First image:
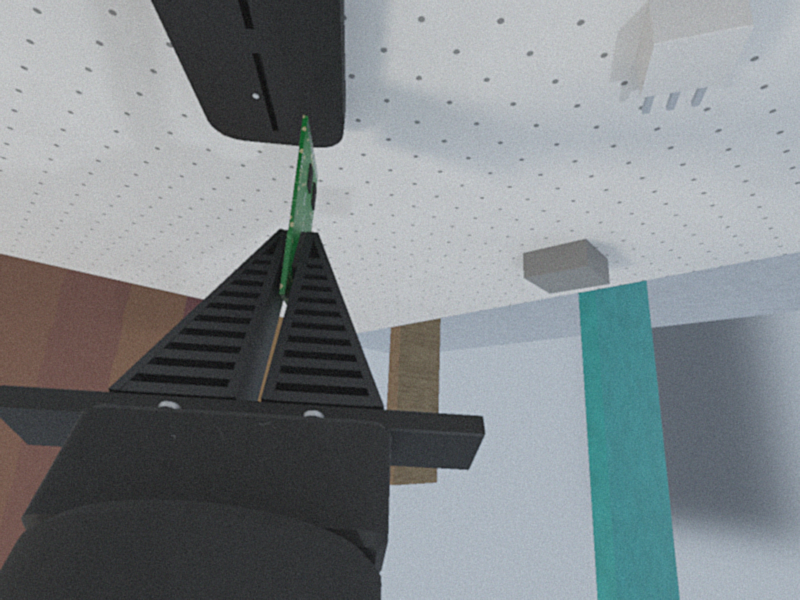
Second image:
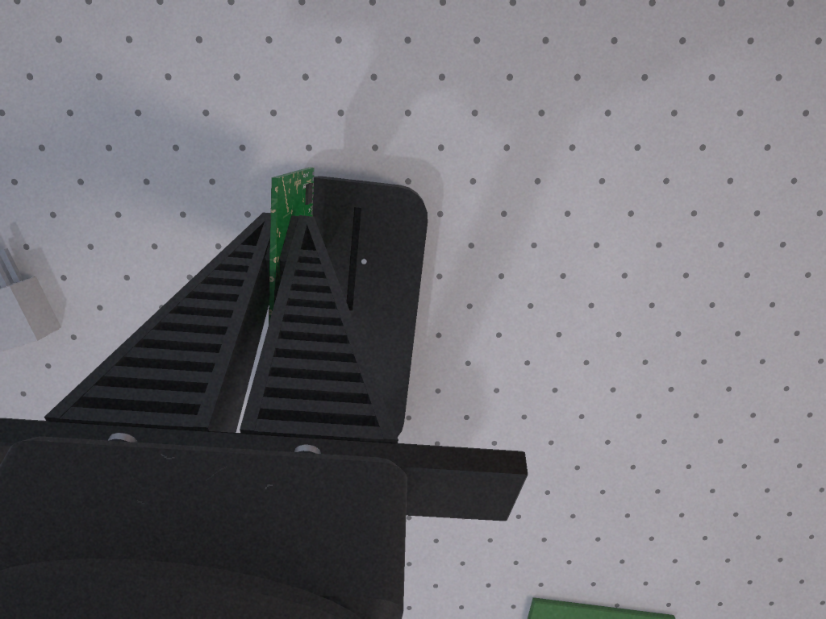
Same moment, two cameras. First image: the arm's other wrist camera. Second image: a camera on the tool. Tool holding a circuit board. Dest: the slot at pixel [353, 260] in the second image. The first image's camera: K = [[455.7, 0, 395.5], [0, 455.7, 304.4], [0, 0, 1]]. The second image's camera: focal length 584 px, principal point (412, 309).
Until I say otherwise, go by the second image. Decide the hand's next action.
Shift the circuit board 15 mm right and 16 mm down in the image. Then slide it straight in.
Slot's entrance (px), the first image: (267, 96)
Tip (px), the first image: (311, 148)
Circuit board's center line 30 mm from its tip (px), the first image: (303, 216)
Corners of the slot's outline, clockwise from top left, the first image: (251, 52), (260, 53), (279, 131), (272, 130)
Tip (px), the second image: (310, 223)
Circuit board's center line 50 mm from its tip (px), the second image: (285, 246)
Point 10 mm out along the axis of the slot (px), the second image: (351, 265)
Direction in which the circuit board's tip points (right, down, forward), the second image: [-0.03, -0.27, 0.96]
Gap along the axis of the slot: 11 mm
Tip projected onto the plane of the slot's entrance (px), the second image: (314, 219)
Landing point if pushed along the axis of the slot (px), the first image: (314, 125)
